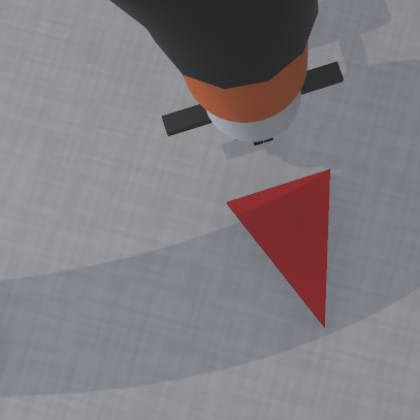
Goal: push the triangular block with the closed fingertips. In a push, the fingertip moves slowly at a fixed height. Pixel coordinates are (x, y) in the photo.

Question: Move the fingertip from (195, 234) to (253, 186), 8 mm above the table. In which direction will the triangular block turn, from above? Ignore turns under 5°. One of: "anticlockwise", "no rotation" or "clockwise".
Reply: clockwise
